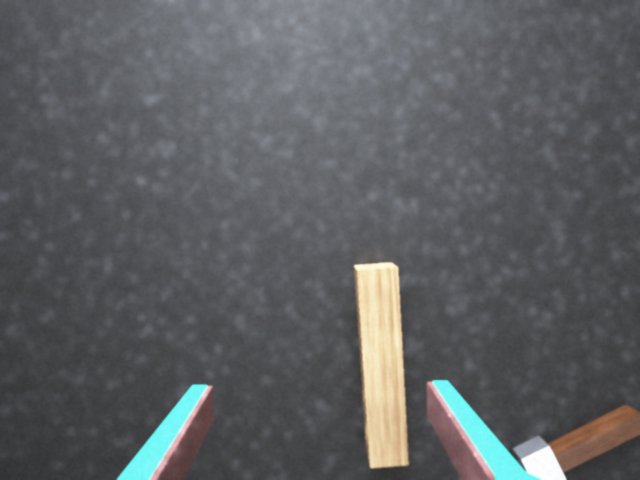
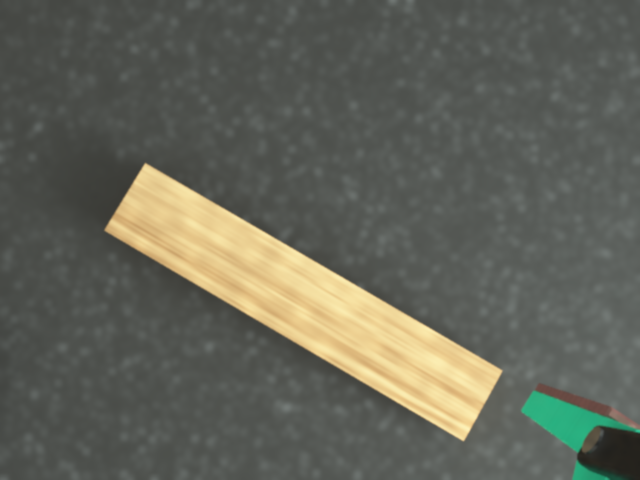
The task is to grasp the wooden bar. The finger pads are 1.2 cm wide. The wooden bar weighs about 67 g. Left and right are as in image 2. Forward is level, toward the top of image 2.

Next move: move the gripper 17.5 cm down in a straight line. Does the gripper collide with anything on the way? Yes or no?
Yes
